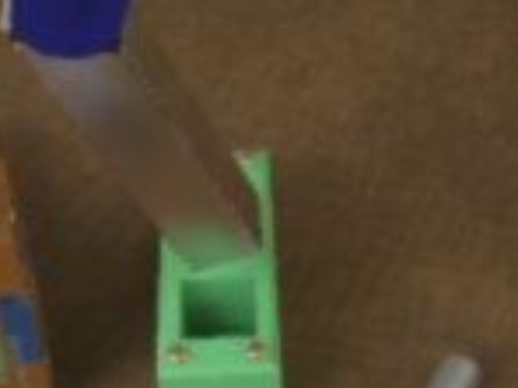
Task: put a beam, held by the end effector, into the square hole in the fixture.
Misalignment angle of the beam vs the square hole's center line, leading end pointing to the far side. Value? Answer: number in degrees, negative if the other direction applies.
3.7
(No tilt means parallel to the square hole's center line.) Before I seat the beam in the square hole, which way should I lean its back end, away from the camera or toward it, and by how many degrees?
Away from the camera, by 3.7 degrees.
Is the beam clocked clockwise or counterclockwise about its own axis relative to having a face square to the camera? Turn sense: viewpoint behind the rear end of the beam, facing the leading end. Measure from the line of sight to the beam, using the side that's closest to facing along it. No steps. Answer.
clockwise
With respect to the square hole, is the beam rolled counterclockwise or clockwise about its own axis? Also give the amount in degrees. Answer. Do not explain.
0.0°
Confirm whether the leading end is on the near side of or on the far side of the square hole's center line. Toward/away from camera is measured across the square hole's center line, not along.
far side
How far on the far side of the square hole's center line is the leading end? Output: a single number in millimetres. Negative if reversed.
9
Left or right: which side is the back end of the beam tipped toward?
Left
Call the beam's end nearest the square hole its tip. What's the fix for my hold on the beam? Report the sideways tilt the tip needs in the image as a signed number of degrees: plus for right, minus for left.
-21.7°
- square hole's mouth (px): (217, 307)
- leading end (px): (224, 232)
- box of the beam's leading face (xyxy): [188, 191, 263, 274]
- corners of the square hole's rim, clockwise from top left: (179, 280), (255, 276), (258, 336), (178, 339)
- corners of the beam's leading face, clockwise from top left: (188, 214), (259, 191), (263, 251), (189, 274)
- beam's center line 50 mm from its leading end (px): (133, 104)
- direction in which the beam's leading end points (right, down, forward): [0.37, 0.49, 0.79]
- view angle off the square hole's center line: 40.5°
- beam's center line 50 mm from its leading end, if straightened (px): (214, 77)
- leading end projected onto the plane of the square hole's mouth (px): (228, 279)
